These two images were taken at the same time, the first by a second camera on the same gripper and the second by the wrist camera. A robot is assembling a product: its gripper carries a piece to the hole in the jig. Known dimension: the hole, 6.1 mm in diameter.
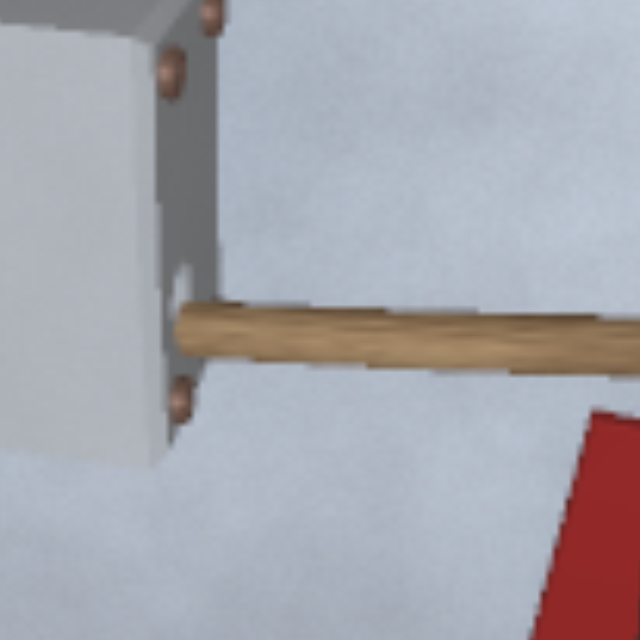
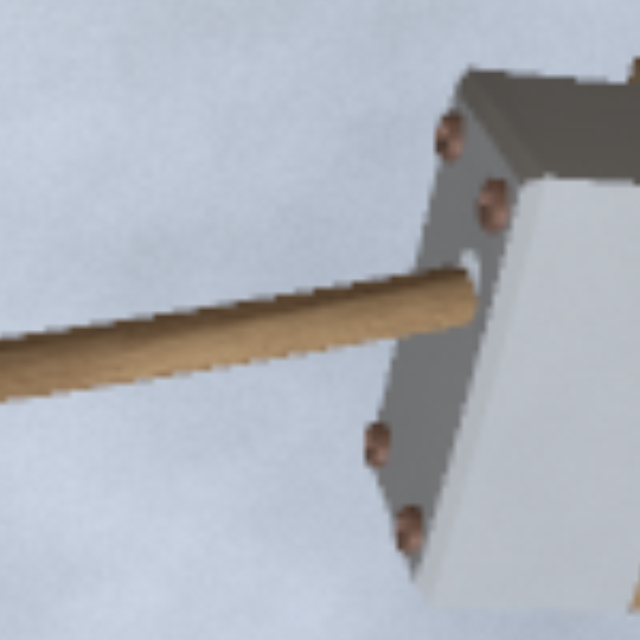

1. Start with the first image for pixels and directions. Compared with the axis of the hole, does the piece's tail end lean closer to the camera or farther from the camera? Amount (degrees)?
Closer, 14°

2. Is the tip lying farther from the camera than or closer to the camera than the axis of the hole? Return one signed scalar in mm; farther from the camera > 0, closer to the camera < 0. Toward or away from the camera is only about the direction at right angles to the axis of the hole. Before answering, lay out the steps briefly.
The first image: tip at (188, 328), hole at (180, 296)
The second image: tip at (463, 294), hole at (466, 285)
Let g be the gap along the axis, d the offset away from the first image's camera, and s the offset downward in the first image
s ≈ 3.2 mm
In the first image it looks 1.0 mm out along the axis: 0.97 g + 0.23 d = 1.0
In the second image it looks 0.9 mm across the axis (down is positive): -0.84 d - 0.54 s = 0.9
Solving: g = 1.8 mm, d = -3.1 mm
Final answer: -3.1

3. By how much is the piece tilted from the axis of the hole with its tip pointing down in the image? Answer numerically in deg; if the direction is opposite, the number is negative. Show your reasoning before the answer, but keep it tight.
Tip at (188, 328)
30 mm back along its center line: (476, 342)
If it were straight, that would be at (489, 360)
The difference has a component of 17.6 px up in the image
At about 10.33 px/mm, that's 17.6 / 10.33 = 1.7 mm
Its tail end leans asin(1.7 / 30) = 3° that way, so its tip points down in the image
Final answer: 3

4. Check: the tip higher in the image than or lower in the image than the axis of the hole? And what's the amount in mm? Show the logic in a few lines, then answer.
Tip at (188, 328), hole at (180, 296)
Gap along the axis ≈ 1.8 mm
Pushed straight in, it lands at (170, 326)
Its miss has a component of 31.6 px down in the image
Scale that way ≈ 9.9 px/mm
Offset = 31.6 / 9.9 = 3.2 mm
Final answer: Lower, 3.2 mm
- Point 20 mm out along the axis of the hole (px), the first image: (375, 317)
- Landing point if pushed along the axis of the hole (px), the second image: (480, 295)

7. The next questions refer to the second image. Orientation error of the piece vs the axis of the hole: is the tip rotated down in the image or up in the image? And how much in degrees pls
Up, 13°

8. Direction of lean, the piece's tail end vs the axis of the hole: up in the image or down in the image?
Down
